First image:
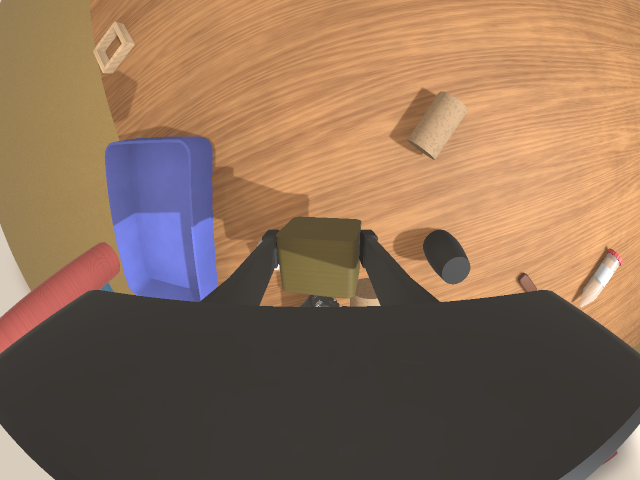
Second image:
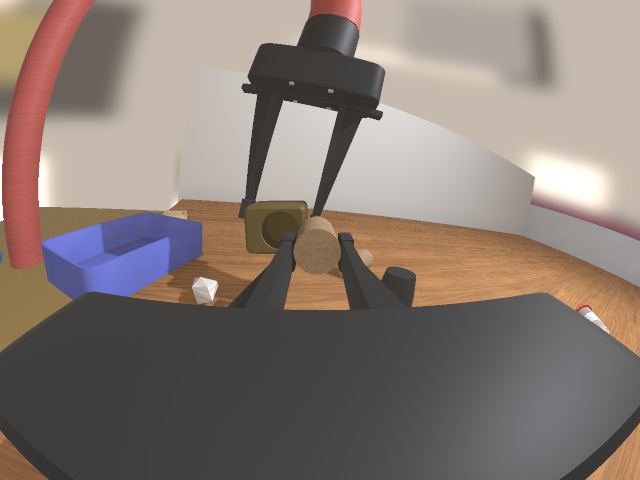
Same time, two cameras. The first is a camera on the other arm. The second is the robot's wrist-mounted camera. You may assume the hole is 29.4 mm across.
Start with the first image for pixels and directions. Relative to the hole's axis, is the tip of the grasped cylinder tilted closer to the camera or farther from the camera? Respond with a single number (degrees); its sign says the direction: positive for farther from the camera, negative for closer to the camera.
+1

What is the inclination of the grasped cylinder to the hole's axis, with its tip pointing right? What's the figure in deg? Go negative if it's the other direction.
-1
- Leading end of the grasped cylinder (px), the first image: (369, 287)
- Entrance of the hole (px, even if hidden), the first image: (329, 282)
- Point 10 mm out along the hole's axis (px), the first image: (329, 293)
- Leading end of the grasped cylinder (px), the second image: (316, 234)
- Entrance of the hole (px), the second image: (279, 231)
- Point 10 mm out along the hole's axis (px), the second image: (277, 234)
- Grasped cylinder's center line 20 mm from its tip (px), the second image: (316, 240)
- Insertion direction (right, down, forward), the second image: [-0.01, -0.25, 0.97]
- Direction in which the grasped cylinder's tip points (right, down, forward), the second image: [-0.02, -0.23, 0.97]
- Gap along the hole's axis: 2.9 mm
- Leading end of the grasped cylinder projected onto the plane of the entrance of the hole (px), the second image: (316, 233)
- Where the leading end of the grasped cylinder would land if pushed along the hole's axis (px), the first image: (369, 284)

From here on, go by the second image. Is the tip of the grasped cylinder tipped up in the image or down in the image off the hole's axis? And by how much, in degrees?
1 degree down
